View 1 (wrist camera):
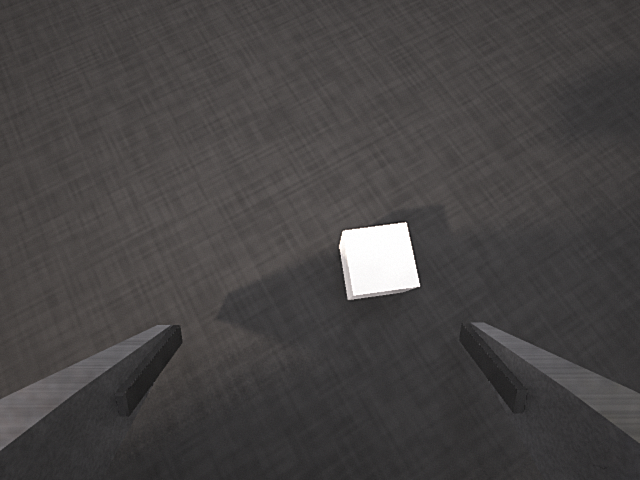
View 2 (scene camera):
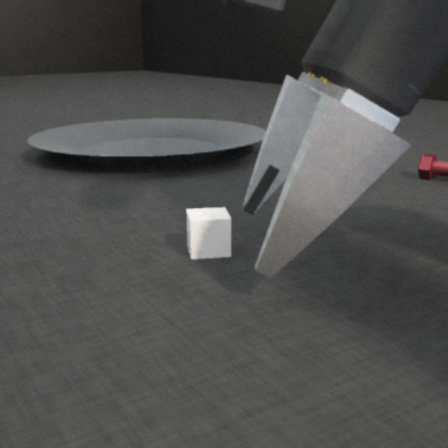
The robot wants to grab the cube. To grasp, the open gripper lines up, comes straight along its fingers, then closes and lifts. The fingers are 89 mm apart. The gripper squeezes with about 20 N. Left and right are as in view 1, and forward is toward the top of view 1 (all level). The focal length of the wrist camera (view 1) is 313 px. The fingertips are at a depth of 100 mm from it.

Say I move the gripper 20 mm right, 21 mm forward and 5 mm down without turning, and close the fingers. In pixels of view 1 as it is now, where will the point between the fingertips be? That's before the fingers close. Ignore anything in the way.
[377, 268]

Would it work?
Yes

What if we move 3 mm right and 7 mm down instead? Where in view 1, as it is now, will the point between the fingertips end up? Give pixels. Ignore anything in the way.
[329, 331]
